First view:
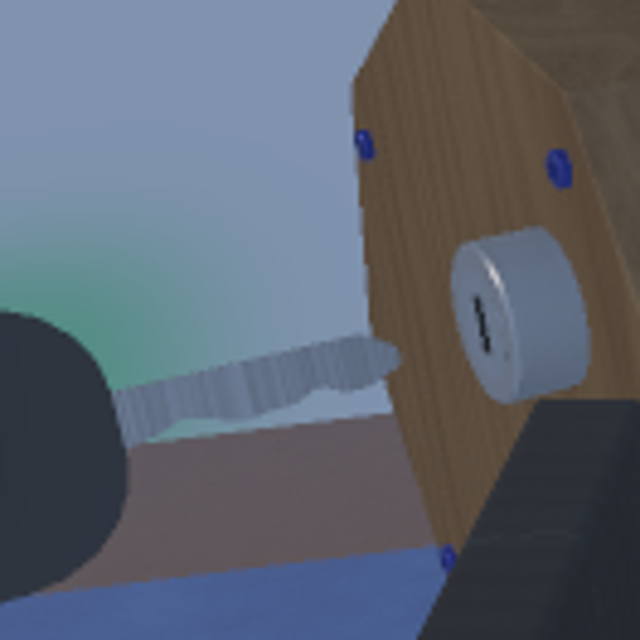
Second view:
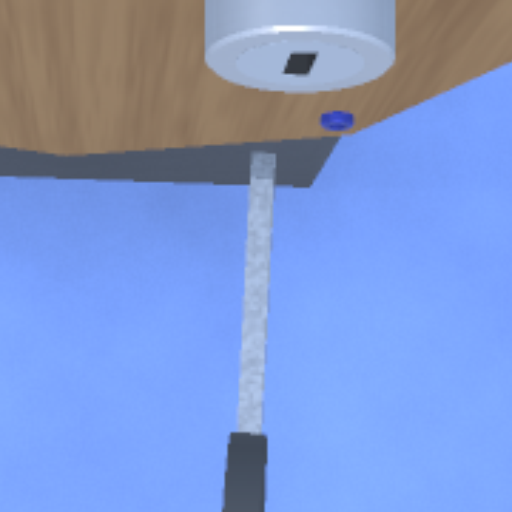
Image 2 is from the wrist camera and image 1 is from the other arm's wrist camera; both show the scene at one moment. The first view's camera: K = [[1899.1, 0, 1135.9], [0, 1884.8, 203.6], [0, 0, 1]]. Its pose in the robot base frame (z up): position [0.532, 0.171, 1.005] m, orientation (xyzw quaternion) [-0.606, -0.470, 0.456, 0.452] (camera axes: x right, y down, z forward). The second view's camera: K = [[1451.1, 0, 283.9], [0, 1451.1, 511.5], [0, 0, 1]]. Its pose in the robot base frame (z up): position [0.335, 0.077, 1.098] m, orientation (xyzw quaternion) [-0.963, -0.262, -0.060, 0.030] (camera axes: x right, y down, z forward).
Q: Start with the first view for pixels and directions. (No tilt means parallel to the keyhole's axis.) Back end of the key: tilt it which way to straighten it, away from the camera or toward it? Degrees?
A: Toward the camera, 3°

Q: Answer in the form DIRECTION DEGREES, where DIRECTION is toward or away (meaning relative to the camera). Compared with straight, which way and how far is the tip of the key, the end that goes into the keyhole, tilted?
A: toward 3

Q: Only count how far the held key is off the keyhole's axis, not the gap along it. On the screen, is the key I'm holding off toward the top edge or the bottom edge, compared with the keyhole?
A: bottom

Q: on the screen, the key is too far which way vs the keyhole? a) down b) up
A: a

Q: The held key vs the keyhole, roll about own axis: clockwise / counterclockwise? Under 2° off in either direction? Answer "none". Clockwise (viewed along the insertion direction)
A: counterclockwise

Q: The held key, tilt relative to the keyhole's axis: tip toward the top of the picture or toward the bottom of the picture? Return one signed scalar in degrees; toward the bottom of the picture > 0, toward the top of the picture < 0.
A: 1

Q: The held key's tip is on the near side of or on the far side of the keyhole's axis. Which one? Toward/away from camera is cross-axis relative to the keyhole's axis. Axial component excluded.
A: far side

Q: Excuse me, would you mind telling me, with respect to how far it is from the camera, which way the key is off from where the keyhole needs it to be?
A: Too far from the camera

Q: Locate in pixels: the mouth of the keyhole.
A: (482, 324)

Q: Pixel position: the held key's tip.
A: (396, 355)

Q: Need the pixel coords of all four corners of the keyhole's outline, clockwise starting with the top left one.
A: (472, 294), (481, 296), (492, 354), (484, 351)

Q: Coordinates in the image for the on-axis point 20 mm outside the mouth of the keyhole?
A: (284, 374)

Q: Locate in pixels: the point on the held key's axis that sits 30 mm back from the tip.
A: (75, 433)

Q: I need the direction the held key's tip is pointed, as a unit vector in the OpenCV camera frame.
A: [0.80, -0.21, 0.56]

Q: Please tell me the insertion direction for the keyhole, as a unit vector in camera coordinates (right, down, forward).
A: [0.78, -0.21, 0.59]

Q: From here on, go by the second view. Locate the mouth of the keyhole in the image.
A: (299, 63)

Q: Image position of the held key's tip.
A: (263, 155)

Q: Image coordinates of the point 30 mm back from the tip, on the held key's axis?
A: (247, 474)

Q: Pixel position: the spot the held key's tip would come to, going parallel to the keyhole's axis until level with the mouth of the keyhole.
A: (264, 67)

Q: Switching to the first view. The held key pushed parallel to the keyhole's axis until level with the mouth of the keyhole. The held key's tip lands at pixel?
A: (475, 335)

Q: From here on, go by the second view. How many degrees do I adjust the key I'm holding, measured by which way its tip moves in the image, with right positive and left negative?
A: -3°

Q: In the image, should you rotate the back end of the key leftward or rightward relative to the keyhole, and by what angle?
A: Rightward, 3°
